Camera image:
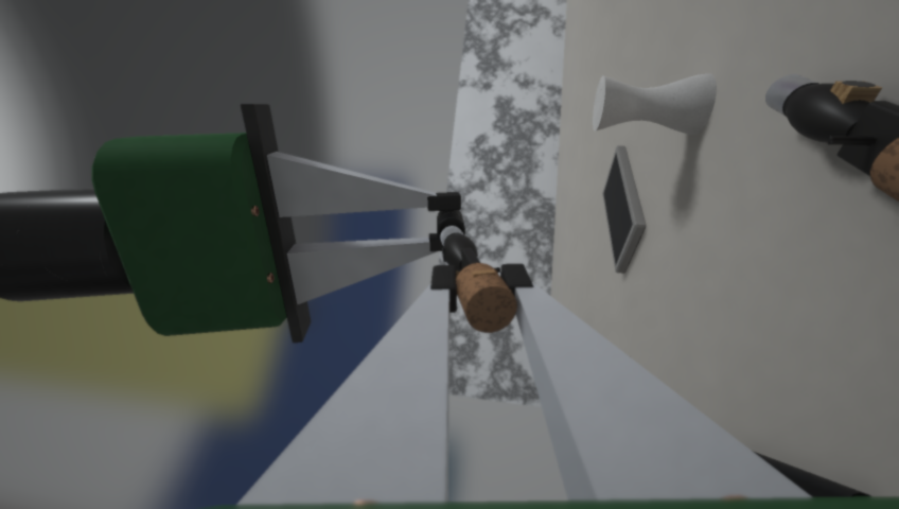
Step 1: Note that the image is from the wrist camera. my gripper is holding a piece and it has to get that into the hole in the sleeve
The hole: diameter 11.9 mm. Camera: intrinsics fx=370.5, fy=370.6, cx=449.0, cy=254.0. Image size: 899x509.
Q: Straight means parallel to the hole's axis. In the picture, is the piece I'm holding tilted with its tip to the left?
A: Yes

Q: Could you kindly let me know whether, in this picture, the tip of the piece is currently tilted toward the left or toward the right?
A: The tip is tilted toward the left.

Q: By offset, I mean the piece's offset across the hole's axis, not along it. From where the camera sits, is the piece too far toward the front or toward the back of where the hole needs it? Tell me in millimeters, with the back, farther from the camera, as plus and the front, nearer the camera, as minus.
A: -2.9 mm
